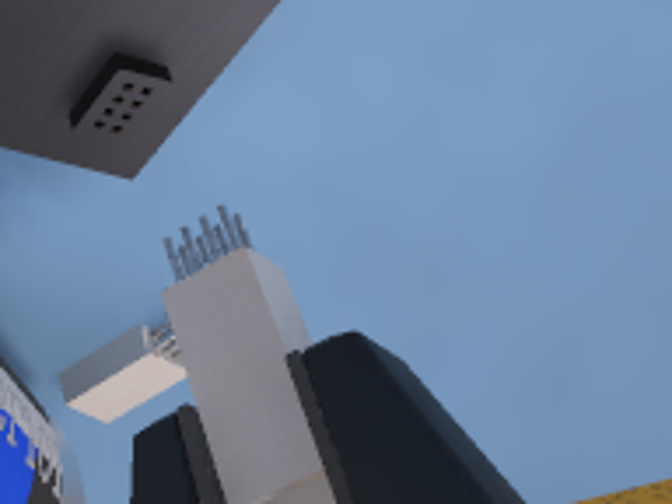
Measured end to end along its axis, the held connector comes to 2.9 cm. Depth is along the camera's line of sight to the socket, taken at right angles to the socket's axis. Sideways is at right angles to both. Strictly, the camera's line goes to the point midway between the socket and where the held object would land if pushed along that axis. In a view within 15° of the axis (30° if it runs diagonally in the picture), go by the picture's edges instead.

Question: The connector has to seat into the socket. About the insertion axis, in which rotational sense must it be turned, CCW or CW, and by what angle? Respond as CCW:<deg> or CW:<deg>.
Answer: CCW:20

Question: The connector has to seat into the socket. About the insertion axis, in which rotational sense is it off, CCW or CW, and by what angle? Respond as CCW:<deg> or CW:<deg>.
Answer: CW:20

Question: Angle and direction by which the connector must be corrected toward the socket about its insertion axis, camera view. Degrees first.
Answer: 20° counterclockwise

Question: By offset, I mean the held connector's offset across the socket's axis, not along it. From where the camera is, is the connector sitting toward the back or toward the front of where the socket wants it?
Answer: front

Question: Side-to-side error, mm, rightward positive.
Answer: 4.1 mm

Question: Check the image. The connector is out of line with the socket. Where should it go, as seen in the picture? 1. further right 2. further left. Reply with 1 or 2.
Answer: 2

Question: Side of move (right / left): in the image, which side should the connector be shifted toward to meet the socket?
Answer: Left
